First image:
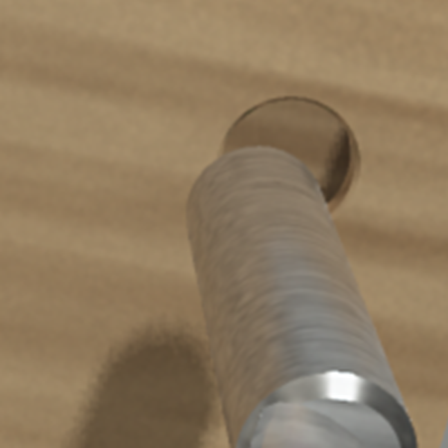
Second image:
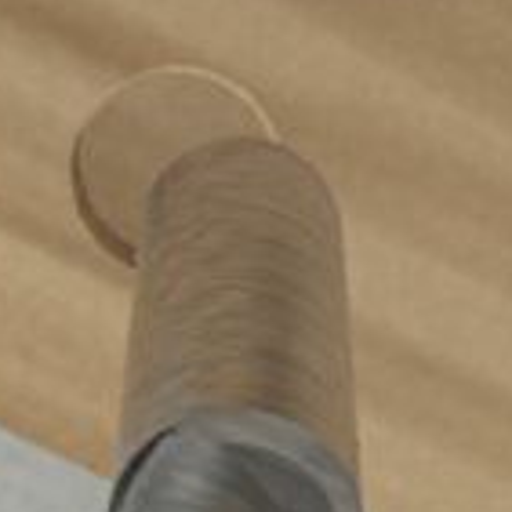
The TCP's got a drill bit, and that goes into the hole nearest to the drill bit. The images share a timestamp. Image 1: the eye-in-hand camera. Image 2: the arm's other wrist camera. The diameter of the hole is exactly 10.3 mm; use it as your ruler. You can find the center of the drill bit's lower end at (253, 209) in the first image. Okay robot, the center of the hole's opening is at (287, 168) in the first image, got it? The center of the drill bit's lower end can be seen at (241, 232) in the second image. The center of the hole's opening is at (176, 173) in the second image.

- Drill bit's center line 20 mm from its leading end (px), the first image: (280, 303)
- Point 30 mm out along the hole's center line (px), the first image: (335, 301)
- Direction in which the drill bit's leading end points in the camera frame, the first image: [0.00, -0.45, 0.89]
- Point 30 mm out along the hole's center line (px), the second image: (162, 339)
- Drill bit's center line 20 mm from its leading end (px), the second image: (239, 348)
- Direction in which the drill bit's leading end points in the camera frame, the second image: [-0.01, -0.46, 0.89]
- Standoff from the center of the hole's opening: 9.4 mm
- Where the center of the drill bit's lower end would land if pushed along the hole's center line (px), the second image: (242, 184)
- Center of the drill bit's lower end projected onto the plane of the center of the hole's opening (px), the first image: (242, 172)
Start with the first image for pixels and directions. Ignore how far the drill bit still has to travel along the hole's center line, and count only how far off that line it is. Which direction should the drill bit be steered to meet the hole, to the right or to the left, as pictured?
It should be steered to the right.
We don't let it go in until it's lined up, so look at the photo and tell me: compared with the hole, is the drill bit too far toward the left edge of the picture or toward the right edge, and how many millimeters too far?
Toward the left edge, 3.4 mm
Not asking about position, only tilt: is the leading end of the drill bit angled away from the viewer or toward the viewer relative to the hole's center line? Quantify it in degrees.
0°
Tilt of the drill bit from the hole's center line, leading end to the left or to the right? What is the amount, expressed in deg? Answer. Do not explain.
0°
